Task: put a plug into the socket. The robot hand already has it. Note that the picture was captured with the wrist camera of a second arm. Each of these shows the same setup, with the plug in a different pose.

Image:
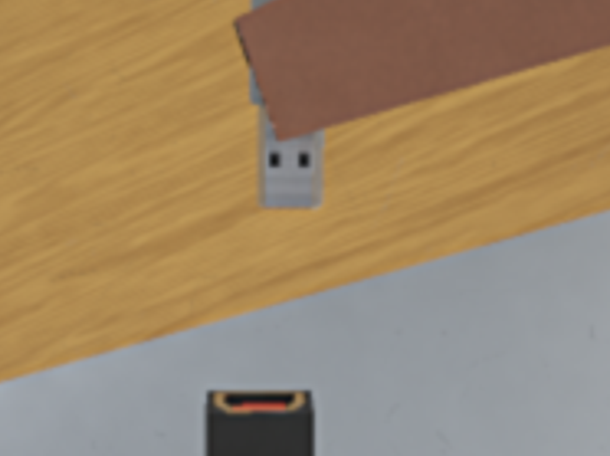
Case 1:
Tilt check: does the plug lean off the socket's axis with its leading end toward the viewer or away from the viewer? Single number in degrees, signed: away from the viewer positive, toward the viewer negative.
0
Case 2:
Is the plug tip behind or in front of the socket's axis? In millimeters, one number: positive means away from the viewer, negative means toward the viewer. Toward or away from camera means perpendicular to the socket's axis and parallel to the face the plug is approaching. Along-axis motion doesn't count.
10
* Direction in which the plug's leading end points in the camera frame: [-0.01, 0.95, 0.30]
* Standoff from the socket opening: 22 mm

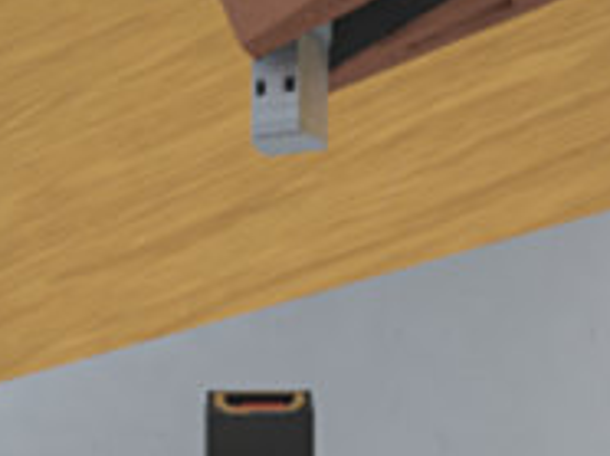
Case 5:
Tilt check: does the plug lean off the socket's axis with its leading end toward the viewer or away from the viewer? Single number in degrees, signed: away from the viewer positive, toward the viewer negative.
-20
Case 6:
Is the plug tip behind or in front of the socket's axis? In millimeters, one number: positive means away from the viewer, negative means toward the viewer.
3
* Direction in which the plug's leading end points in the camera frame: [0.00, 1.00, -0.04]
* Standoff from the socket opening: 30 mm

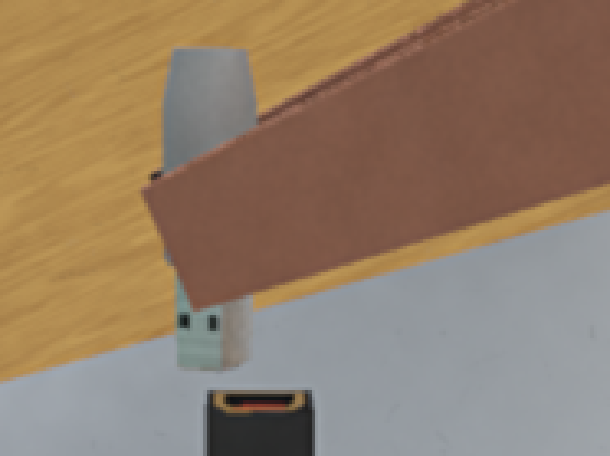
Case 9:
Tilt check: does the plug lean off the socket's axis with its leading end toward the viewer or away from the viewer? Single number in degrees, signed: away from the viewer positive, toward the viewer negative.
2
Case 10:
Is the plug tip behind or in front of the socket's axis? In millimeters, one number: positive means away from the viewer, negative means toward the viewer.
-1
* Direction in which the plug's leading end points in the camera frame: [-0.01, 0.94, 0.33]
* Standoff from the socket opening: 5 mm

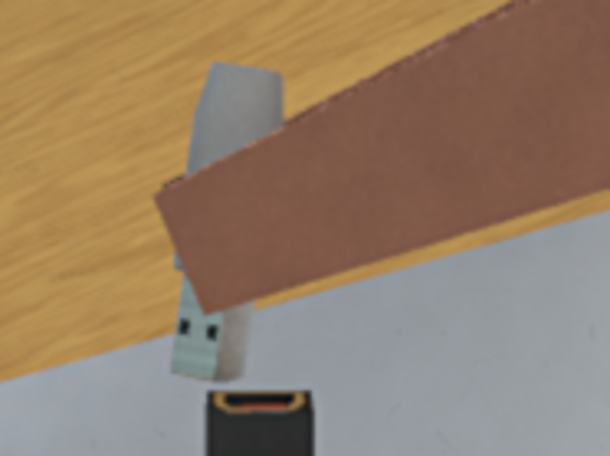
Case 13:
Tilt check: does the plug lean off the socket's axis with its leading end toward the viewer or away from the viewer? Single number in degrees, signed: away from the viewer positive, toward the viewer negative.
-4
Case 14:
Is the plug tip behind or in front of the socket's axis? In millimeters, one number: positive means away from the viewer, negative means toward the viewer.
0
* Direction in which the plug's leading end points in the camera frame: [-0.15, 0.96, 0.23]
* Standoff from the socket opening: 3 mm

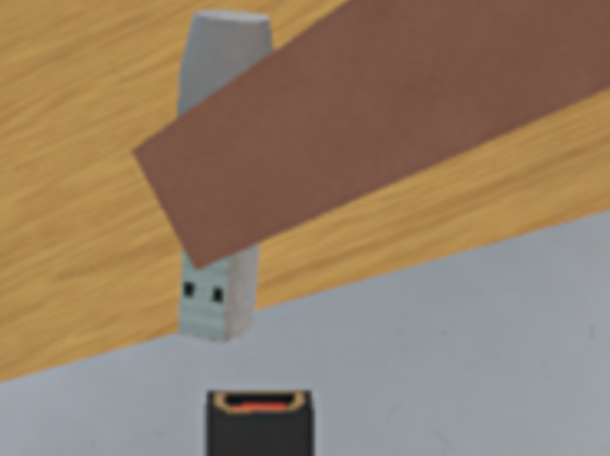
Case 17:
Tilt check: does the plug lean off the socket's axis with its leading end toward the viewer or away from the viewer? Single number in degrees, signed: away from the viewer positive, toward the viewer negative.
9
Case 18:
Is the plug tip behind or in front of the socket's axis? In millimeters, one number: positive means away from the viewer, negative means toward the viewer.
0
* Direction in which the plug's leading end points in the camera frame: [-0.07, 0.89, 0.44]
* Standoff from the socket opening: 9 mm

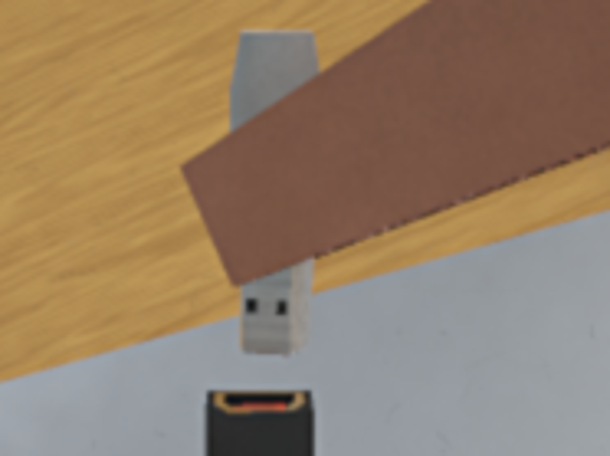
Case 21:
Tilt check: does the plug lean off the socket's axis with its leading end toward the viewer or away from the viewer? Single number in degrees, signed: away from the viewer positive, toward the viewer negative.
3
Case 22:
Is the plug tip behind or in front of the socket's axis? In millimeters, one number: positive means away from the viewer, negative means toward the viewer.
0
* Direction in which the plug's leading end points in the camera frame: [-0.01, 0.93, 0.36]
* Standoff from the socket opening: 7 mm

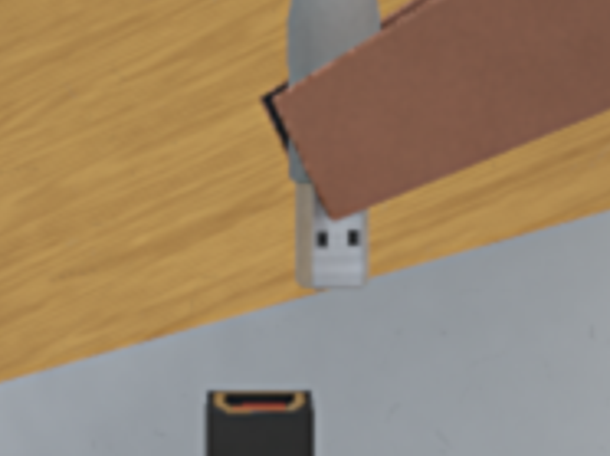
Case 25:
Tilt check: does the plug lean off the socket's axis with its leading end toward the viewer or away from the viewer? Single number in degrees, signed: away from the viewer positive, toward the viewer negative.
-3
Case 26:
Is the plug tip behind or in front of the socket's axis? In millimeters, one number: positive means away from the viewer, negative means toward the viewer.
-2
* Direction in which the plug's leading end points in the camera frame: [0.01, 0.97, 0.26]
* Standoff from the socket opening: 14 mm
